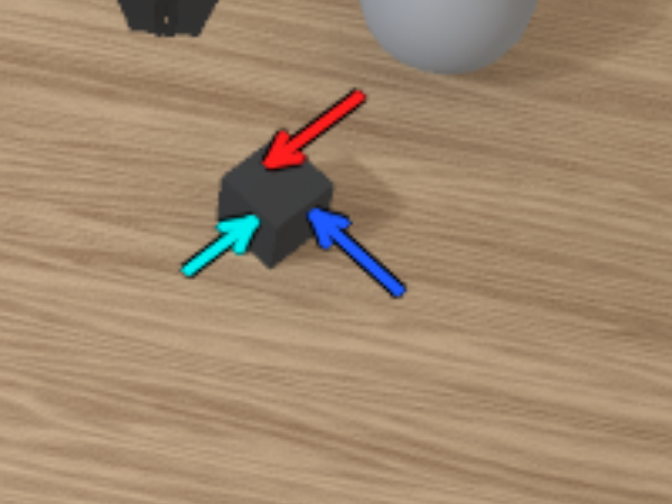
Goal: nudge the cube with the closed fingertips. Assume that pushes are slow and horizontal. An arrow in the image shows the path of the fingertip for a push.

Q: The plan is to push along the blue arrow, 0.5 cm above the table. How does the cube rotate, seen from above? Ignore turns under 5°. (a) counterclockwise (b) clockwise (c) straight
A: a
